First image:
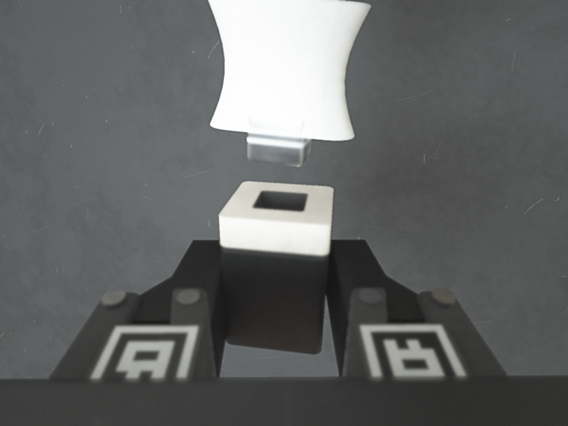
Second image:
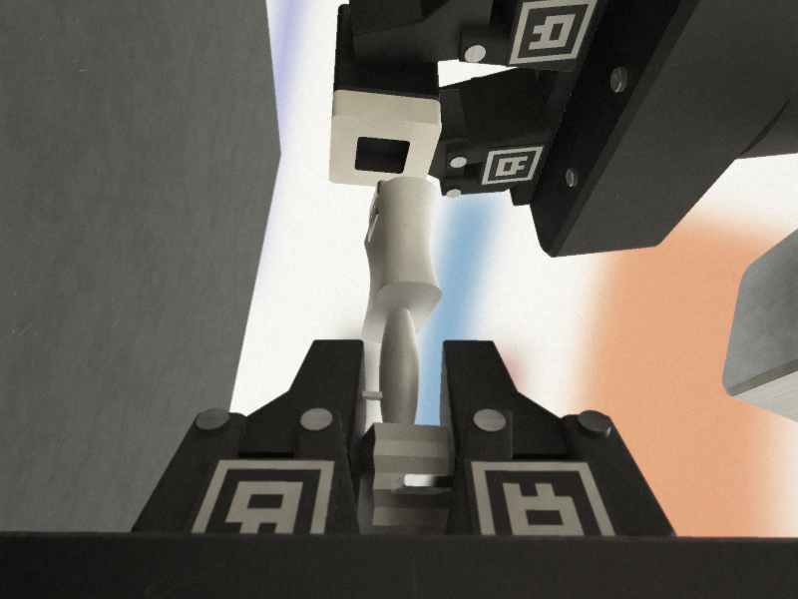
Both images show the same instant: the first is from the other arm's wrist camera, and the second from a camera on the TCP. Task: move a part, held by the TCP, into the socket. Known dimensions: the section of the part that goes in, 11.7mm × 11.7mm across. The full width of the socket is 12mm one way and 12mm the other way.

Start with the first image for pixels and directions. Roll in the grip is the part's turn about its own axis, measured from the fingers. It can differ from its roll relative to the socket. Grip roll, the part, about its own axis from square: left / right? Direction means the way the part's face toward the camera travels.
Left

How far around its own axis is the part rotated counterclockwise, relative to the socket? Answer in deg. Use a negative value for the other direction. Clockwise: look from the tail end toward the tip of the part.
-5

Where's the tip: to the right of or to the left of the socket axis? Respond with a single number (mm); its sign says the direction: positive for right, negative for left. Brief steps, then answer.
Tip at [279, 157], socket at [281, 200]
Gap along the axis ≈ 11.7 mm
Pushed straight in, it lands at [279, 206]
Its miss has a component of 2.1 px left
Scale that way ≈ 4.28 px/mm
Offset = 2.1 / 4.28 = 0.5 mm
Final answer: -0.5

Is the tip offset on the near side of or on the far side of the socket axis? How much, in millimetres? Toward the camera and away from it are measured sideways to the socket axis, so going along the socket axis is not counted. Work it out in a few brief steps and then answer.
The first image: tip at [279, 157], socket at [281, 200]
The second image: tip at [398, 198], socket at [381, 156]
Let g be the gap along the axis, d the offset away from the first image's camera, and s the offset to the right in the first image
s ≈ -0.5 mm
In the first image it looks 9.4 mm out along the axis: 0.93 g + 0.37 d = 9.4
In the second image it looks 3.9 mm across the axis (right is positive): -1.0 d - 0.03 s = 3.9
Solving: g = 11.7 mm, d = -3.9 mm
Final answer: 3.9 mm to the near side

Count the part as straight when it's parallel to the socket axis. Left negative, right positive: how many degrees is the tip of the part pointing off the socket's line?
-2°

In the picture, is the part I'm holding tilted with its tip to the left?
Yes

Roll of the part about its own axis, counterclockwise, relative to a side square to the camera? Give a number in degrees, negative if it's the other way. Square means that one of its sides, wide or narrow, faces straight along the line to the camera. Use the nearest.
-12

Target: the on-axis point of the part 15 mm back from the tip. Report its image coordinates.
[283, 84]

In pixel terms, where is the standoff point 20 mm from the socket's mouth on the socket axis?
[282, 115]

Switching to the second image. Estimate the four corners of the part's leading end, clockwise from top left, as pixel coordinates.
[378, 179], [428, 186], [415, 215], [369, 209]

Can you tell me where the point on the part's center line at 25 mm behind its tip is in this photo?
[398, 296]

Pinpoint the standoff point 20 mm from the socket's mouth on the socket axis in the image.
[380, 228]

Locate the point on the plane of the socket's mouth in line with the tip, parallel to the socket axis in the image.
[397, 157]
